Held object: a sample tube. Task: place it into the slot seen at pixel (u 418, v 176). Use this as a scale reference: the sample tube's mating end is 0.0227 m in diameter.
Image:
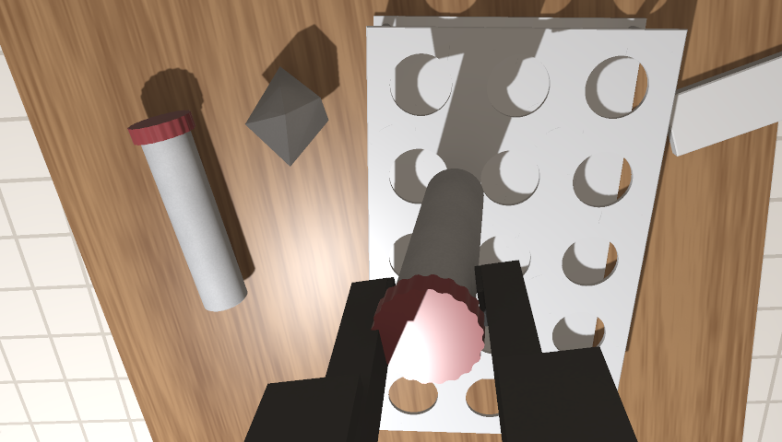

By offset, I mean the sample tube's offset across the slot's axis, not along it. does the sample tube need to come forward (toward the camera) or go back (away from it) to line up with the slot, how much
forward, 4.6 mm
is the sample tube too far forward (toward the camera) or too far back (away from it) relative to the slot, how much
too far back, 4.6 mm
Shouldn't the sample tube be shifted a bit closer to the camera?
Yes
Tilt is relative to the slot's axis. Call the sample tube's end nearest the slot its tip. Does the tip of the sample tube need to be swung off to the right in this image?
No.
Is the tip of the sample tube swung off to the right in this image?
Yes.
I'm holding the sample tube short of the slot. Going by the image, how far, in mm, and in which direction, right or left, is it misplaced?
13.8 mm, right
